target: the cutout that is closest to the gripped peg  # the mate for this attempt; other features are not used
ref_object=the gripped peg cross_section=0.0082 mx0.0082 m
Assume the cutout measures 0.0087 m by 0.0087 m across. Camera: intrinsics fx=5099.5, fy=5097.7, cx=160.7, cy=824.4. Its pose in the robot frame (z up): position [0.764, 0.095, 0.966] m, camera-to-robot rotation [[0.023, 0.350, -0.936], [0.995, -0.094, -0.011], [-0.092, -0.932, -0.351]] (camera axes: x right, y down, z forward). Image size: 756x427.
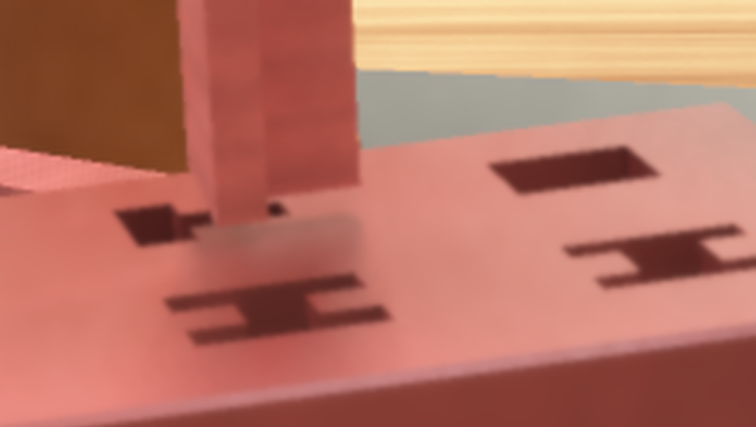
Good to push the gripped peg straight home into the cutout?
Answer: Not yet. Swing the gripped peg's top 11 deg away from the viewer, pivoting on its tip. Shift the gripped peg 4 mm to the left and 2 mm away from the viewer. Then guide it straight in.

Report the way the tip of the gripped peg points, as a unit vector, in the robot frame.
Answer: [-0.19, -0.03, -0.98]

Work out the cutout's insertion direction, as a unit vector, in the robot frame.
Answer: [0.00, 0.00, -1.00]

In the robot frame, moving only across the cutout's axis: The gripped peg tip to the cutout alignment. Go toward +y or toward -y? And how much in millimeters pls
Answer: -y, 4 mm

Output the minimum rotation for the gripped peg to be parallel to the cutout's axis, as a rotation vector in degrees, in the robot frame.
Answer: [2, -11, 0]

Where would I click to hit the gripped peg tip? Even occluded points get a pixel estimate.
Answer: (278, 185)

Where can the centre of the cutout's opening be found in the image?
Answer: (205, 218)

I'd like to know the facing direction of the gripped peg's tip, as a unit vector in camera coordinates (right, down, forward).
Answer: [0.06, 0.85, 0.52]

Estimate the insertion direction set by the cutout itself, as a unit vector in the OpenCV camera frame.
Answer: [0.09, 0.93, 0.35]

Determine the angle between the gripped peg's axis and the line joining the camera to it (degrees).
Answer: 66 deg

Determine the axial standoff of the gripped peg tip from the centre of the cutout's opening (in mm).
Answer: 2 mm

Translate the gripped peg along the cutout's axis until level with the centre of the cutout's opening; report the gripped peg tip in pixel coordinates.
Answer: (281, 221)

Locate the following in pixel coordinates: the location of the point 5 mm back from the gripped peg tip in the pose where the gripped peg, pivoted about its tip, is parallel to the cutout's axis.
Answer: (270, 92)

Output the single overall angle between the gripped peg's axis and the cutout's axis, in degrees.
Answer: 11 deg
